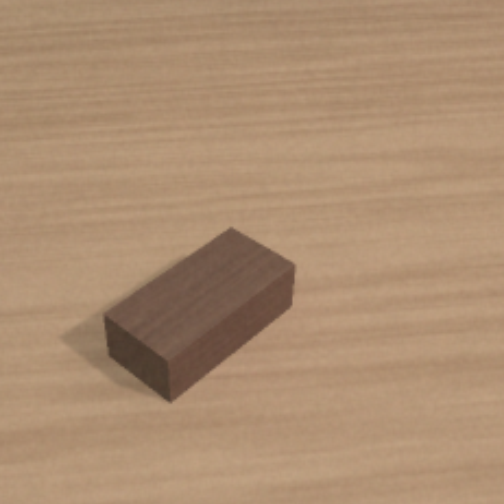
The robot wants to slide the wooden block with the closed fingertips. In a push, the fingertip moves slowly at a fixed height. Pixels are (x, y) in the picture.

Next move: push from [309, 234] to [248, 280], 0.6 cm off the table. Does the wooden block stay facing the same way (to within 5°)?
Yes.
